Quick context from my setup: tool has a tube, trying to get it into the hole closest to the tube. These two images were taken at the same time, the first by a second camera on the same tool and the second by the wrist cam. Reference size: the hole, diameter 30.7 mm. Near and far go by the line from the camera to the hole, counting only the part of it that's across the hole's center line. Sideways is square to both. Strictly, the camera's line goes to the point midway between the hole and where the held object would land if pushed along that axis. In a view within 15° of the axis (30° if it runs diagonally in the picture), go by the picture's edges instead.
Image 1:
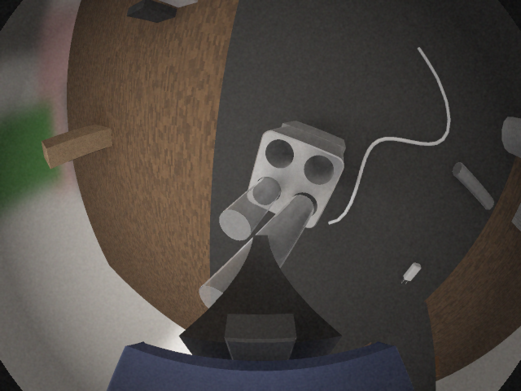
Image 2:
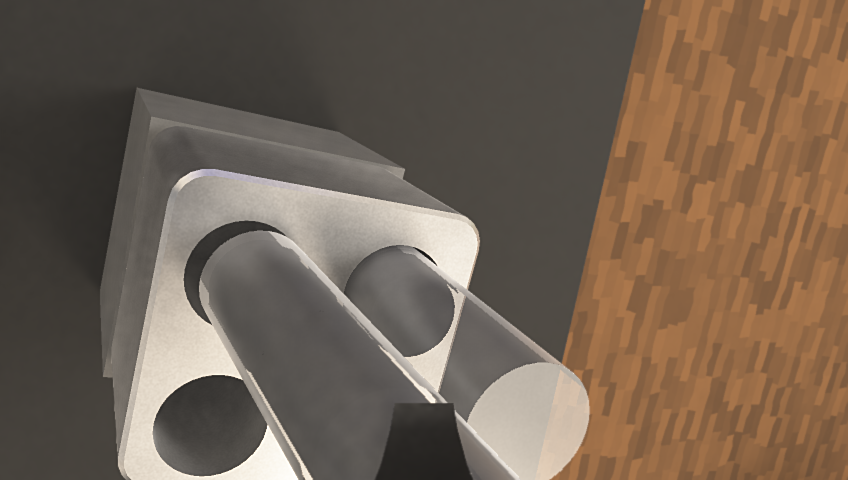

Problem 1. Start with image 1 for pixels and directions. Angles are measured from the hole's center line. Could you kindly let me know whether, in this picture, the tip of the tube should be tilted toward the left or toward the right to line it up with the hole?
The tip should be tilted toward the left.
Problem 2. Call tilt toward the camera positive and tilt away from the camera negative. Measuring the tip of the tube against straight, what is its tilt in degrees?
-3°
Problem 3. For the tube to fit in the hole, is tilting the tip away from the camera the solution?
No
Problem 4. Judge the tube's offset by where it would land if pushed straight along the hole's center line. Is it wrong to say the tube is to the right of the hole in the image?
Yes
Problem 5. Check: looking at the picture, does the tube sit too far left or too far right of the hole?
Too far left
